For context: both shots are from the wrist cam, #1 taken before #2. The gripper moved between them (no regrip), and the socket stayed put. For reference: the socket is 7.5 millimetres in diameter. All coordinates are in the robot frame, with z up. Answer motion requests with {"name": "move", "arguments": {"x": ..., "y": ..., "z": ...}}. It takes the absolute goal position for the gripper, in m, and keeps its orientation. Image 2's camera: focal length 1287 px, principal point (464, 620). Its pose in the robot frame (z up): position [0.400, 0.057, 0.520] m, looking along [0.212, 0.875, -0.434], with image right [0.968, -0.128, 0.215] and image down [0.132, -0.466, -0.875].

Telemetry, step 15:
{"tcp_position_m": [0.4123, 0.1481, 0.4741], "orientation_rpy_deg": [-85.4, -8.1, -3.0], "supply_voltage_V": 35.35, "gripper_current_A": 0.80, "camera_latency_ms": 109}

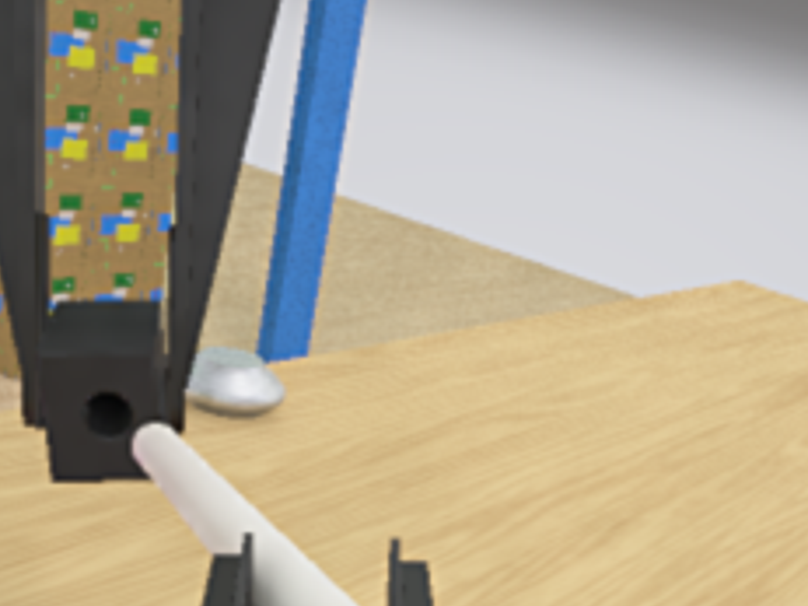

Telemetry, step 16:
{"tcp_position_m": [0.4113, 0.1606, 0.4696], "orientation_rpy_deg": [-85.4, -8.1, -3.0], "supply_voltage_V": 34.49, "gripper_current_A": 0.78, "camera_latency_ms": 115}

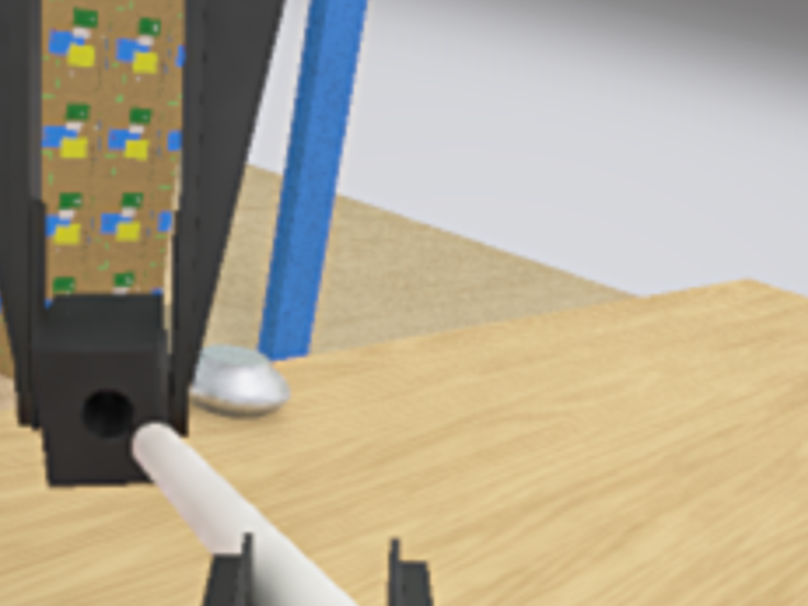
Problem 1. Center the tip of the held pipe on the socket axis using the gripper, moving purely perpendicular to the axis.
{"name": "move", "arguments": {"x": 0.4040, "y": 0.1603, "z": 0.4711}}
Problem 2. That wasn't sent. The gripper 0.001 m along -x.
{"name": "move", "arguments": {"x": 0.4103, "y": 0.1606, "z": 0.4696}}
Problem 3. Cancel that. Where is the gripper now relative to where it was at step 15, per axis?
[-0.0010, 0.0125, -0.0045]
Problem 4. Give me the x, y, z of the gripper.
[0.4113, 0.1606, 0.4696]
